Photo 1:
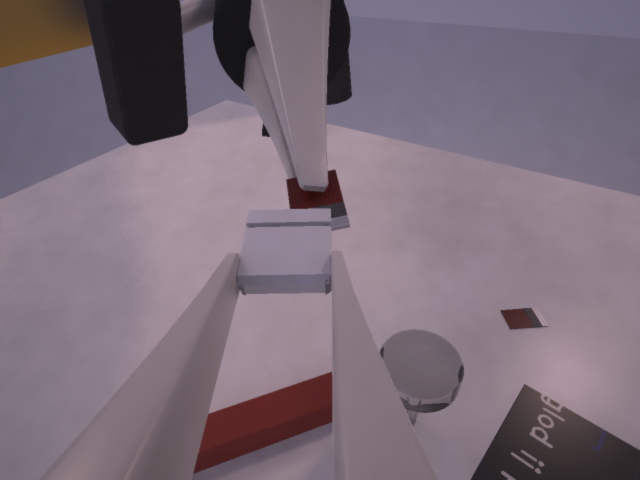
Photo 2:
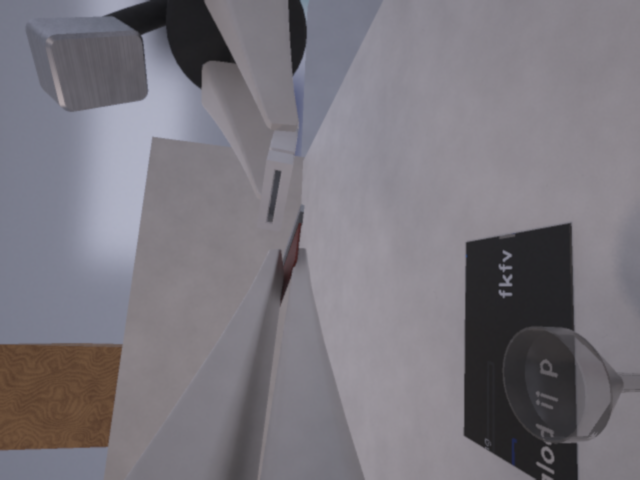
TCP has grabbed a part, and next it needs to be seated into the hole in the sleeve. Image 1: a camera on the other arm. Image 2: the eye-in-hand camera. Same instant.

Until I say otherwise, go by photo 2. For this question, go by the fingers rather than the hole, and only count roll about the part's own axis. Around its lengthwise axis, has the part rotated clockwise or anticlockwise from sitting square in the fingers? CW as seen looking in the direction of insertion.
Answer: Clockwise

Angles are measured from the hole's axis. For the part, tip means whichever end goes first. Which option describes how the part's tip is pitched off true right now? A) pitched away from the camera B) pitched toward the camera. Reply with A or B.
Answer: A

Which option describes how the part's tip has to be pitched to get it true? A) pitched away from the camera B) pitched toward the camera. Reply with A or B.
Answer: B

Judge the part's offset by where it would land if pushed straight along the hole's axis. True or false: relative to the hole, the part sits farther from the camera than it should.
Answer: True

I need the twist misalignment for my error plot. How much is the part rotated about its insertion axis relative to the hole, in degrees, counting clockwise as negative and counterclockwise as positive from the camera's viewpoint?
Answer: -6.3°

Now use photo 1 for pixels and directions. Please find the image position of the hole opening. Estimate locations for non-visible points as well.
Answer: [290, 218]

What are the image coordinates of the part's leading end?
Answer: [321, 231]

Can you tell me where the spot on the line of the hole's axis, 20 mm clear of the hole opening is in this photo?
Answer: [294, 173]

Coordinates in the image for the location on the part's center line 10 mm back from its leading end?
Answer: [317, 208]

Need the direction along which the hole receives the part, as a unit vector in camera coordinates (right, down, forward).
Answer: [-0.01, 0.73, -0.68]

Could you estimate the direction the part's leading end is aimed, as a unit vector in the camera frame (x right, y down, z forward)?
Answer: [0.14, 0.74, -0.66]

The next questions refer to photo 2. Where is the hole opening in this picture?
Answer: [273, 198]

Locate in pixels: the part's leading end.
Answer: [294, 229]

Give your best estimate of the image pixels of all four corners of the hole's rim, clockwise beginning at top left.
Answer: [275, 170], [281, 171], [272, 223], [266, 222]

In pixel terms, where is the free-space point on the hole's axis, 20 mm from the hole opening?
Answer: [263, 248]

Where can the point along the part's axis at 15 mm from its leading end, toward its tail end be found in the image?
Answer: [289, 260]

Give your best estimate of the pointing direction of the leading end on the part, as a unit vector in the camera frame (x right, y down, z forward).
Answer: [0.02, -0.53, 0.85]

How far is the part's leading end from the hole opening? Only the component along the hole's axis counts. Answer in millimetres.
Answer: 1.4 mm

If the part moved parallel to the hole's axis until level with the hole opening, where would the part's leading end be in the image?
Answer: [294, 226]

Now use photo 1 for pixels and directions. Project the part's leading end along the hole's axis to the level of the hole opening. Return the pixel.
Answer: [321, 235]

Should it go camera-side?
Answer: Yes.

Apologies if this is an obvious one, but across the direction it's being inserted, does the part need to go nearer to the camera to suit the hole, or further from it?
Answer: nearer
